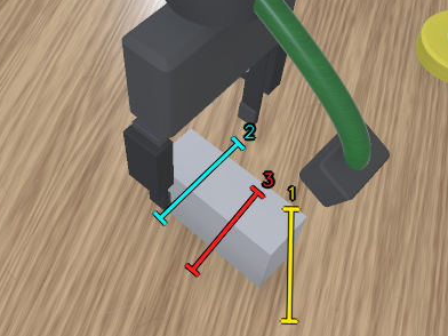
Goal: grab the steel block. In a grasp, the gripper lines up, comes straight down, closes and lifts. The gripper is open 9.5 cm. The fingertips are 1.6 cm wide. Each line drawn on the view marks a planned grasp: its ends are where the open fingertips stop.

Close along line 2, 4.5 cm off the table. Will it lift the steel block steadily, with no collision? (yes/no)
no
